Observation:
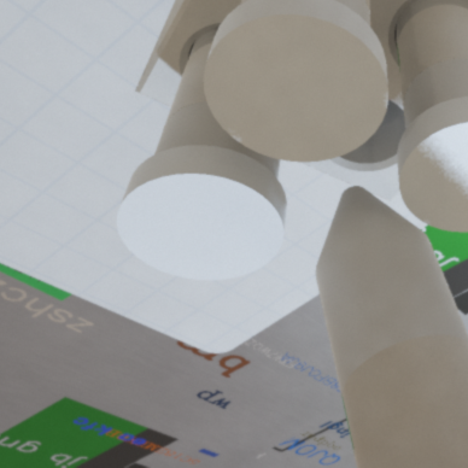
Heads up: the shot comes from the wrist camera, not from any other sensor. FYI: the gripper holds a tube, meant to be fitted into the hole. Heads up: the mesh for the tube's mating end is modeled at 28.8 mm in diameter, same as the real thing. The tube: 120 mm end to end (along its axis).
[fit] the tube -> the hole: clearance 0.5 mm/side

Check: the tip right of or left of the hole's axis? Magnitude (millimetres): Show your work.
Tip at (354, 195), hole at (366, 134)
Gap along the axis ≈ 44.6 mm
Pushed straight in, it lands at (353, 102)
Its miss has a component of 12.5 px left
Scale that way ≈ 3.07 px/mm
Offset = 12.5 / 3.07 = 4.1 mm
Answer: Left, 4.1 mm

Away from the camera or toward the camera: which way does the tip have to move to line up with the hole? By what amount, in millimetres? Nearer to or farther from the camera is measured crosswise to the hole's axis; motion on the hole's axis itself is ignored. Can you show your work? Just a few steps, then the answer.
Tip at (354, 195), hole at (366, 134)
Gap along the axis ≈ 44.6 mm
Pushed straight in, it lands at (353, 102)
Its miss has a component of 31.3 px toward the camera
Scale that way ≈ 2.43 px/mm
Offset = 31.3 / 2.43 = 12.9 mm
Answer: Away, 12.9 mm

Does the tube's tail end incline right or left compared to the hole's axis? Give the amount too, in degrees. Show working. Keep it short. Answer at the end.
Tip at (354, 195)
50 mm back along its center line: (400, 342)
If it were straight, that would be at (355, 352)
The difference has a component of 45.1 px right
At about 4.68 px/mm, that's 45.1 / 4.68 = 9.6 mm
Its tail end leans asin(9.6 / 50) = 11° that way, so its tip points left
Answer: Right, 11°
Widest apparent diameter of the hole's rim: 89 px
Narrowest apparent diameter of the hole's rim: 69 px
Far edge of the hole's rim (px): (367, 167)
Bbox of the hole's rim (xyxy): [321, 97, 410, 167]
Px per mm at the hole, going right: 3.0
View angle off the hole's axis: 37°
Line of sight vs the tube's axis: 43°
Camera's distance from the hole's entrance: 22.0 cm
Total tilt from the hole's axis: 11°
